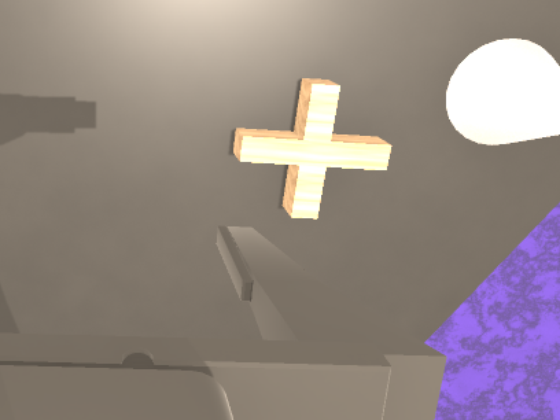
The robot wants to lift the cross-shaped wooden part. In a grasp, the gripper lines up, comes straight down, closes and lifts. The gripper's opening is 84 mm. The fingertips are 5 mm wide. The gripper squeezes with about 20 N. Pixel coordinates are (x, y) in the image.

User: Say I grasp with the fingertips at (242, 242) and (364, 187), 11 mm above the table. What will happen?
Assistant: It slips out as the fingers close.
